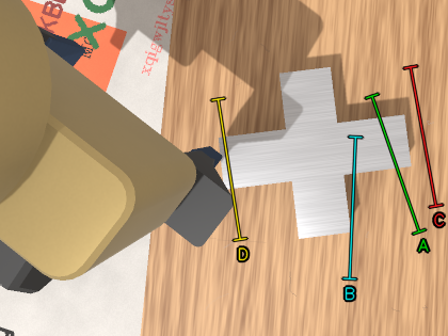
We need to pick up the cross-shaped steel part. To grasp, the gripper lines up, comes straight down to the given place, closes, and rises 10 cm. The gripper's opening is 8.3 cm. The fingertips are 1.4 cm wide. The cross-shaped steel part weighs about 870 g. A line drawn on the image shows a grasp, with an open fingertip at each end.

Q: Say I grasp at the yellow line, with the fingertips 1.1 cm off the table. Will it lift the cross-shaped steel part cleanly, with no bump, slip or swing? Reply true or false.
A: false
